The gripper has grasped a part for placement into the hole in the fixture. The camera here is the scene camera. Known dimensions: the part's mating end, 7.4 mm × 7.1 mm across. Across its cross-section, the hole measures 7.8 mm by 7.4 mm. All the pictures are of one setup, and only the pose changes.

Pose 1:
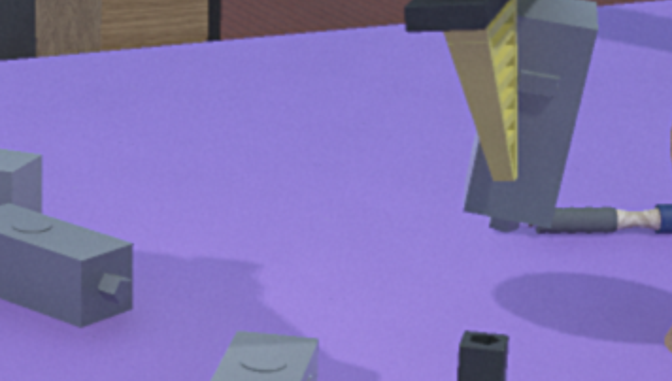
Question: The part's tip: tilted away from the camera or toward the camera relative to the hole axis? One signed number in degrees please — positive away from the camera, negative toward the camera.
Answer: 5
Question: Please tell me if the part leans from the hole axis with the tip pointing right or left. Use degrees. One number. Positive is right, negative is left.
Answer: -8
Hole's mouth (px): [484, 339]
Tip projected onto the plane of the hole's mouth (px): [494, 340]
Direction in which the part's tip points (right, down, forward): [-0.11, 0.90, 0.43]

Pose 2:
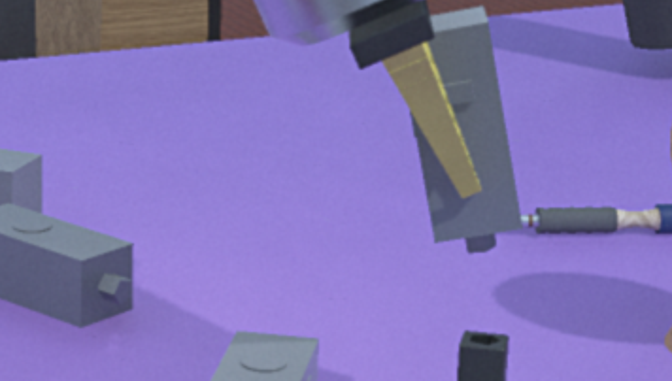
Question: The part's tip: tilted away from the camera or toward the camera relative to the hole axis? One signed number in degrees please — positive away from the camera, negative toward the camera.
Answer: -2
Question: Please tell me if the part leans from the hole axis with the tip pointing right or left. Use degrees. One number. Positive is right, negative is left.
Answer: 13
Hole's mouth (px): [484, 339]
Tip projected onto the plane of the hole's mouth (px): [474, 345]
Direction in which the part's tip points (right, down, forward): [0.22, 0.95, 0.23]

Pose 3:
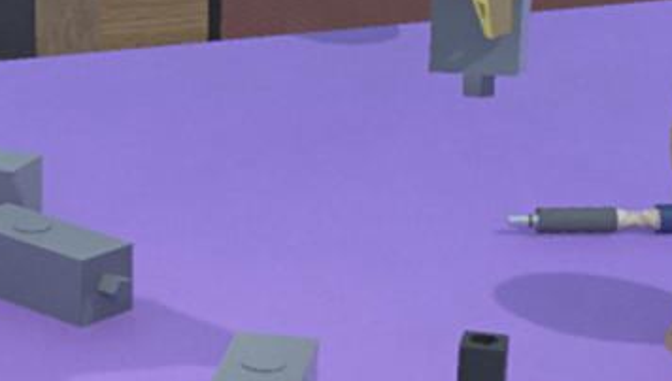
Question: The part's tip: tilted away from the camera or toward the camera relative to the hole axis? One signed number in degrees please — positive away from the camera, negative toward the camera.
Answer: -9
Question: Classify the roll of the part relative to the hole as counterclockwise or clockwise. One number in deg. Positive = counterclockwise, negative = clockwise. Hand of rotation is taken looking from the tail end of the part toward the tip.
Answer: 0
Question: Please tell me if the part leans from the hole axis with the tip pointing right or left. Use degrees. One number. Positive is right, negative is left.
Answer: 0
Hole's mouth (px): [484, 339]
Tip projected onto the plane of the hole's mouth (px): [462, 337]
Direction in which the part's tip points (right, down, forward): [-0.02, 0.98, 0.17]

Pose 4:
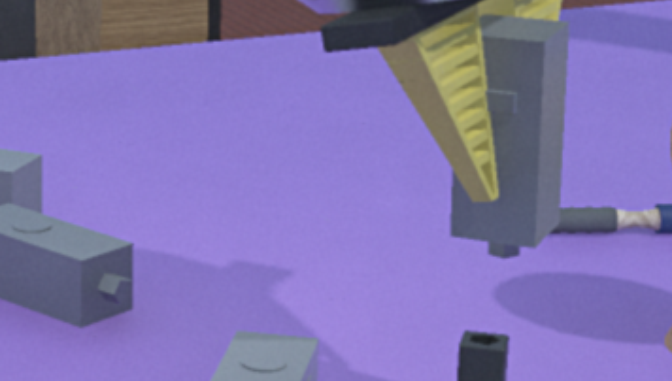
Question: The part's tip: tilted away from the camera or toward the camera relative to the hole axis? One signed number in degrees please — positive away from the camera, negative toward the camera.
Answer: 1
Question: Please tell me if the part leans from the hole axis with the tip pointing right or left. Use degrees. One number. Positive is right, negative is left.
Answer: 1
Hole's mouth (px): [484, 339]
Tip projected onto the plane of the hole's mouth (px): [497, 342]
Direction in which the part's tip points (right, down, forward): [0.04, 0.94, 0.33]
